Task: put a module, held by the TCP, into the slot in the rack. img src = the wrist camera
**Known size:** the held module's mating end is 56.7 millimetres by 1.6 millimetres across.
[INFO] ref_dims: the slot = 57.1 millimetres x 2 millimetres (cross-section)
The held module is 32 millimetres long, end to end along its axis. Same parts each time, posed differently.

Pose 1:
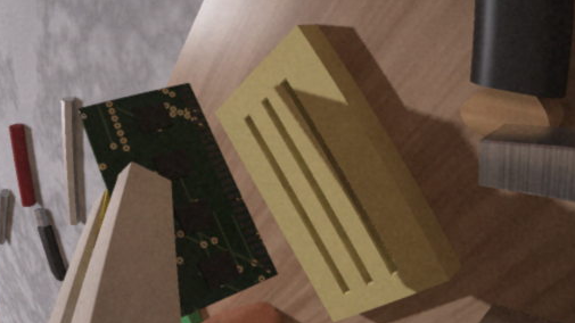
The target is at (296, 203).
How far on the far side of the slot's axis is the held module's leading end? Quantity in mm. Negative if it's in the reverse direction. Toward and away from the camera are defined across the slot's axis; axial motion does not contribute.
1

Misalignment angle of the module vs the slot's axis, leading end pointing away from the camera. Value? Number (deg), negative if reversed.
-12.2

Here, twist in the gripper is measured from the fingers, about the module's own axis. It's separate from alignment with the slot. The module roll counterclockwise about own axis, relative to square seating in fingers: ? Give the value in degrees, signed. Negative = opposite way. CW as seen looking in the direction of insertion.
-2.1
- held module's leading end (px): (230, 174)
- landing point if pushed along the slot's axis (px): (273, 158)

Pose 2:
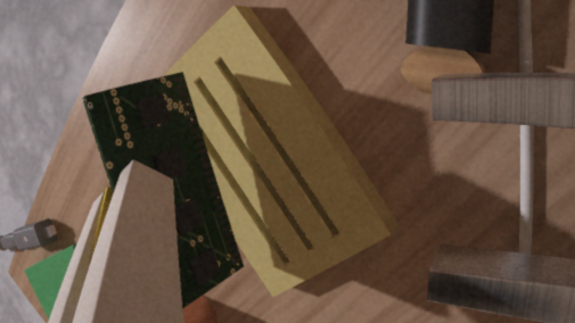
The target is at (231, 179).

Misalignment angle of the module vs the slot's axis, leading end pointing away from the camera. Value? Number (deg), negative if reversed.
-10.6

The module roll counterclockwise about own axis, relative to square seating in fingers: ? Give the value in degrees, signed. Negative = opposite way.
-21.7
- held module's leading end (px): (212, 171)
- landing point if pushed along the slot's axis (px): (226, 166)

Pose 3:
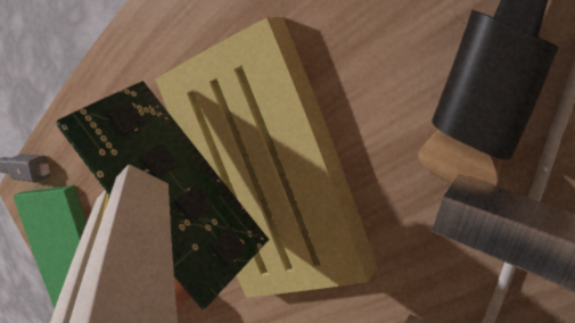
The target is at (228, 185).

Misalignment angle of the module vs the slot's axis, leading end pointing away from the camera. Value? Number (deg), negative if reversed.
-2.6

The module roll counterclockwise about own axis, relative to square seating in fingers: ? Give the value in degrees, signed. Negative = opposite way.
0.4
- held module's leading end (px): (204, 160)
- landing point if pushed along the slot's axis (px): (216, 154)
